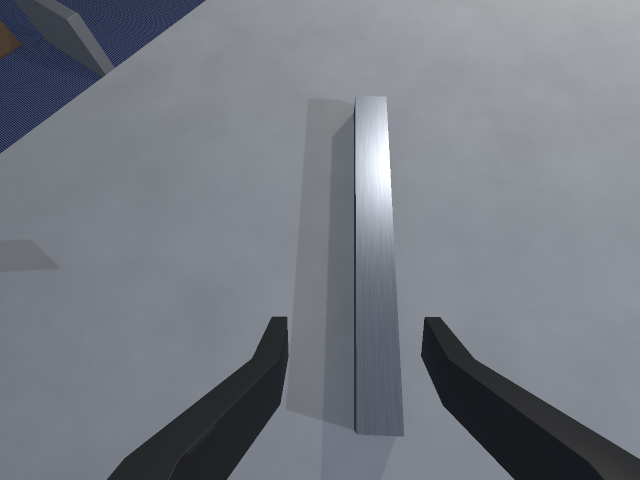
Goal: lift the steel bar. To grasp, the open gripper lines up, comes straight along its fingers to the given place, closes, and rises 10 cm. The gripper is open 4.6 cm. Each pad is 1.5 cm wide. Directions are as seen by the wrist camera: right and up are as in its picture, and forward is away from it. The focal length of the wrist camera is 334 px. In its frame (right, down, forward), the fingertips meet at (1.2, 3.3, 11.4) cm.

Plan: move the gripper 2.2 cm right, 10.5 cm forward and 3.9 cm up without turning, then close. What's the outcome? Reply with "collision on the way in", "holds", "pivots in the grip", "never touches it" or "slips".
holds

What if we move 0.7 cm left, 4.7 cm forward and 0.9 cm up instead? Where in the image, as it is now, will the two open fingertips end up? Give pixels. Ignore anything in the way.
(283, 288) and (378, 288)

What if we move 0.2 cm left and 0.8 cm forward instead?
(284, 330) and (410, 330)

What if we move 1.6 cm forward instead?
(291, 324) and (410, 325)

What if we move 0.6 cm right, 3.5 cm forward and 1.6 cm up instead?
(309, 278) and (412, 278)
